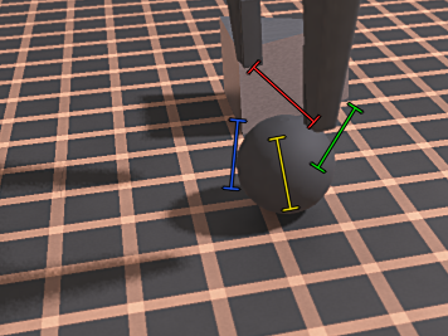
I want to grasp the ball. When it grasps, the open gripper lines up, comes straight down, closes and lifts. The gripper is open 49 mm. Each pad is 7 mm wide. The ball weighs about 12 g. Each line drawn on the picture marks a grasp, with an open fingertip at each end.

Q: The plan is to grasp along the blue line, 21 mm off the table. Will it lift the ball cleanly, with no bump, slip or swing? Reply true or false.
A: false
